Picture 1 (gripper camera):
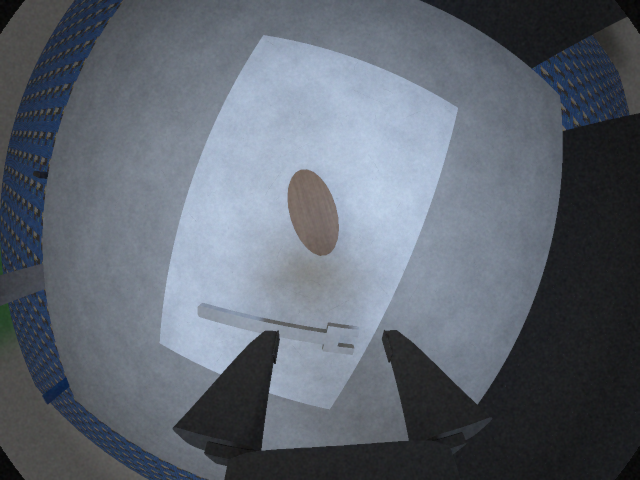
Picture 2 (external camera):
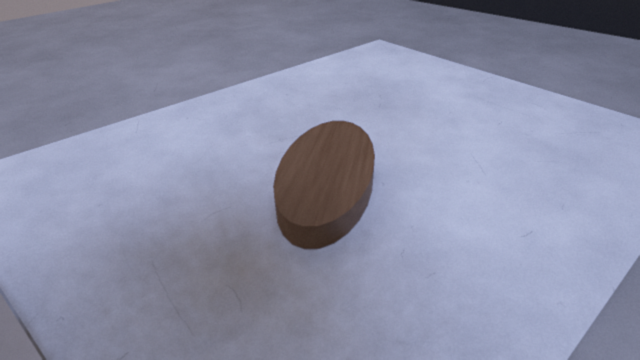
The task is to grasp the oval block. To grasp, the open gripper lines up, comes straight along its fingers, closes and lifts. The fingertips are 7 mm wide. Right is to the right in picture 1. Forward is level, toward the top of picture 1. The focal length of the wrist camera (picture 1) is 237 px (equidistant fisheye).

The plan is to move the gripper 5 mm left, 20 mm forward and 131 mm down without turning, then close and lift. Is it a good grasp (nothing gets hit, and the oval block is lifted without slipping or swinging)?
No

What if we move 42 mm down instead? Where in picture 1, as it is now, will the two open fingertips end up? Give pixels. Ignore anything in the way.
(288, 305) and (367, 305)

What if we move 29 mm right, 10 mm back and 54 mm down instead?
(329, 311) and (399, 309)

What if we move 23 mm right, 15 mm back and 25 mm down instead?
(321, 336) and (403, 333)

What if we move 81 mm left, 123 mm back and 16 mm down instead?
(206, 428) and (266, 438)
